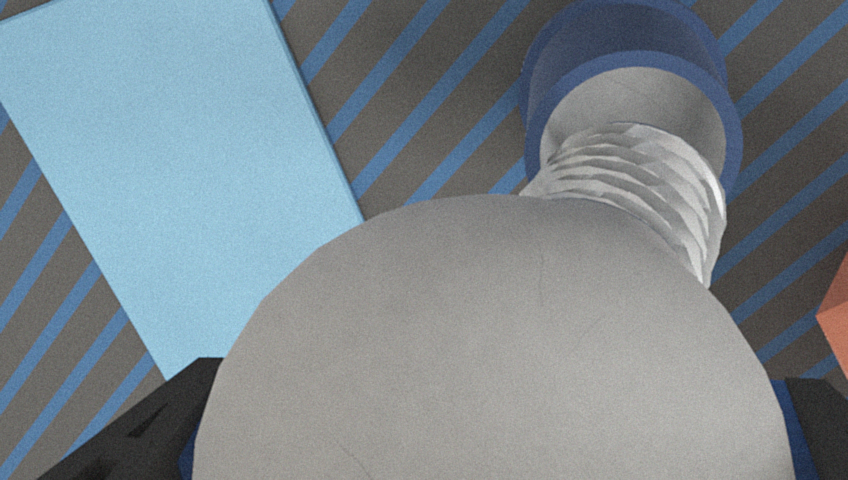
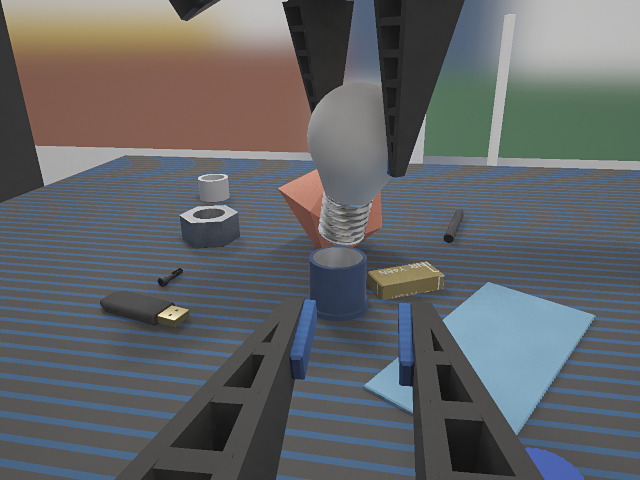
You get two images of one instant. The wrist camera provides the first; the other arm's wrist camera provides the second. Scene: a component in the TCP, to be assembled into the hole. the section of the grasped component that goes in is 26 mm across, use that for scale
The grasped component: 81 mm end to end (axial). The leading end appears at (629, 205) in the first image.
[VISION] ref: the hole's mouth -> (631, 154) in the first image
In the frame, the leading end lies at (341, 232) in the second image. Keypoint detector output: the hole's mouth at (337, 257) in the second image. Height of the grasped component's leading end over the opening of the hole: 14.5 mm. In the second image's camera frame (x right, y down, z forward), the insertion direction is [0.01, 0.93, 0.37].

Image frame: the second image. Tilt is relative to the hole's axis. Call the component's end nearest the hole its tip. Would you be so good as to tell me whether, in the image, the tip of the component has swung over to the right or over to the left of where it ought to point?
It has swung 9° over to the left.
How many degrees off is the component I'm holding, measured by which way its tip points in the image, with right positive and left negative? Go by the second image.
-9°
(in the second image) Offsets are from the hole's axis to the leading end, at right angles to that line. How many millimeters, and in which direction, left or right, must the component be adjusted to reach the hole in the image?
2 mm, left
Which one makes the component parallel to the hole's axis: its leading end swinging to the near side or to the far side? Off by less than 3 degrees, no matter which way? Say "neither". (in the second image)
near side
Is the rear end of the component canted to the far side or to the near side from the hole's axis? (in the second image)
near side
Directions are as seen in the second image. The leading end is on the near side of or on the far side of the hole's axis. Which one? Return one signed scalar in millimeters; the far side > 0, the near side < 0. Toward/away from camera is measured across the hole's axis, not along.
0
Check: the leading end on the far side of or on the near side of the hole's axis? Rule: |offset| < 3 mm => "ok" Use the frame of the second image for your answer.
ok
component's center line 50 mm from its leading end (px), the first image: (510, 435)
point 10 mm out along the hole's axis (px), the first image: (636, 182)
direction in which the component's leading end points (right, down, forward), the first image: [0.40, -0.45, 0.80]
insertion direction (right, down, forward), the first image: [0.14, -0.48, 0.87]
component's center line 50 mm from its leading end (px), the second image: (357, 148)
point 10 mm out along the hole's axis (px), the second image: (337, 240)
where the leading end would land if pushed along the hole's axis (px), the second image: (340, 257)
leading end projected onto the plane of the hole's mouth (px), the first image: (623, 163)
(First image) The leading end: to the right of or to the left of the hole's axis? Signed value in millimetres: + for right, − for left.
-1
